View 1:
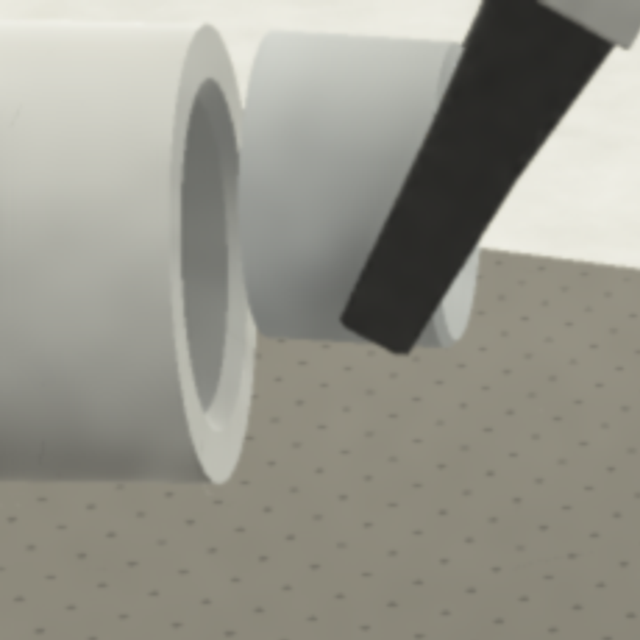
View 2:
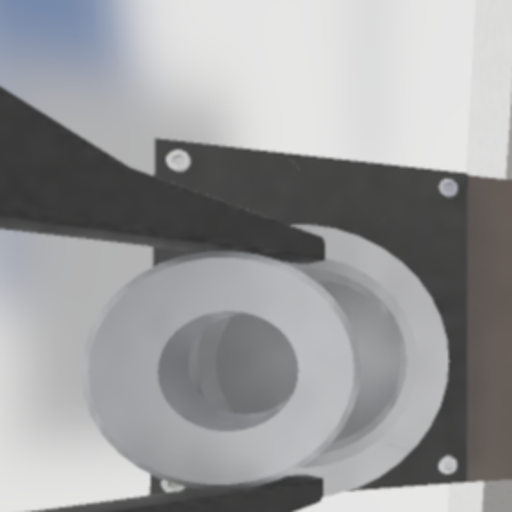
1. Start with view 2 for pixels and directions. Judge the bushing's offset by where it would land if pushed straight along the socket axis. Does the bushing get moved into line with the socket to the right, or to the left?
right
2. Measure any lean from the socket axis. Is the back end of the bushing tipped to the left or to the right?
right
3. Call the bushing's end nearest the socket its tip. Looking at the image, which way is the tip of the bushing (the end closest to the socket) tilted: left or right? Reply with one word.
left
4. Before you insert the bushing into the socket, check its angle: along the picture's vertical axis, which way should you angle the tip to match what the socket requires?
Down
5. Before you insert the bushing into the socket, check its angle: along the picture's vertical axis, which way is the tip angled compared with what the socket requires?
Up
